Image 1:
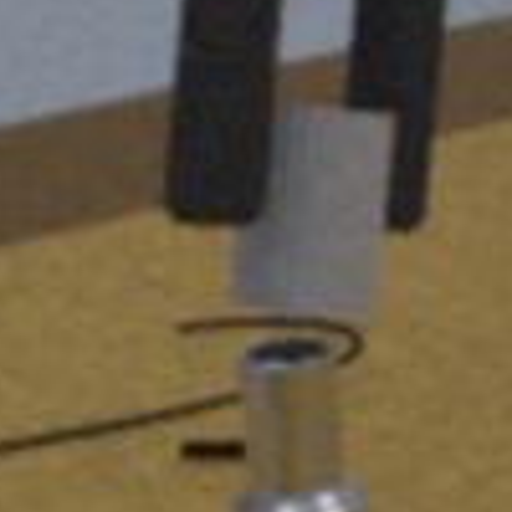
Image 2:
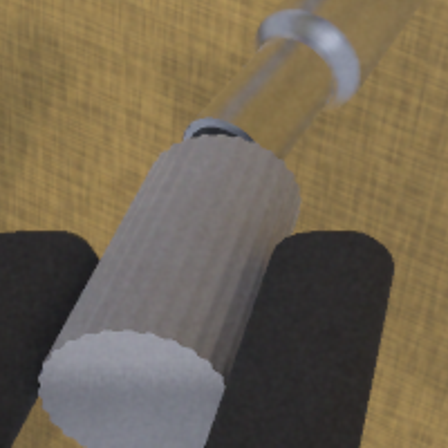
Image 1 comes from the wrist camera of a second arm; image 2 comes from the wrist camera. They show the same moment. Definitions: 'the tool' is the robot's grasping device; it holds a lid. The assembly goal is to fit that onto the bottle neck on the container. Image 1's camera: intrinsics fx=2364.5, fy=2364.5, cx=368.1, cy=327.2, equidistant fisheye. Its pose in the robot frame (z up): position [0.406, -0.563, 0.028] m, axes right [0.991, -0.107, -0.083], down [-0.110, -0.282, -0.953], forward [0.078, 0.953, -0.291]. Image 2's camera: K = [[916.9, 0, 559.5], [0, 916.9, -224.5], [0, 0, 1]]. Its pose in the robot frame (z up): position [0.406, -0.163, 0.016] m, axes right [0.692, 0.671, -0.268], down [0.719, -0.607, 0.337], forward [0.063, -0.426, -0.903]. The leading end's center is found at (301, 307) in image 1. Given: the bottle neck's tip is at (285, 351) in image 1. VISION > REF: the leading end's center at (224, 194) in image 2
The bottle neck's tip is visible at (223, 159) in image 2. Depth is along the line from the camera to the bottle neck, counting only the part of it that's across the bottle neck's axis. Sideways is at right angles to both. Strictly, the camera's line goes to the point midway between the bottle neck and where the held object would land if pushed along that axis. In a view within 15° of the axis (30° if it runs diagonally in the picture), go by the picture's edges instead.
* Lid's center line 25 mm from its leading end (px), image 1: (319, 114)
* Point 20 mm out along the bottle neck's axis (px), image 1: (271, 200)
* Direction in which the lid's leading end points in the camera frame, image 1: [-0.10, 0.99, 0.09]
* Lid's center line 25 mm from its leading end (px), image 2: (138, 391)
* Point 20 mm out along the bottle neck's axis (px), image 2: (115, 288)
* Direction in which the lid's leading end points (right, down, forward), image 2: [0.00, -0.36, 0.93]
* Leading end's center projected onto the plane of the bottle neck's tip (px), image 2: (247, 166)
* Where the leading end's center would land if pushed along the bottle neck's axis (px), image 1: (304, 343)
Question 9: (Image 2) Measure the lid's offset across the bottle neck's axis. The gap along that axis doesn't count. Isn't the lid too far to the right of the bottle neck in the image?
Yes
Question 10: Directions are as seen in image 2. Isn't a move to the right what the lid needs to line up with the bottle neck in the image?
No
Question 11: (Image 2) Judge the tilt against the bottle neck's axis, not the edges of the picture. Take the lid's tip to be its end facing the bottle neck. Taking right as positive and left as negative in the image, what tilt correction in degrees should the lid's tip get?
13°
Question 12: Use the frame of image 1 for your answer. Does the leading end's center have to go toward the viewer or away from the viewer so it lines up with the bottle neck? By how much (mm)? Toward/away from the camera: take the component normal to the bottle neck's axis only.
Toward, 2.4 mm
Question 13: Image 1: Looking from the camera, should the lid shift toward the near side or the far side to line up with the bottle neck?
Near side
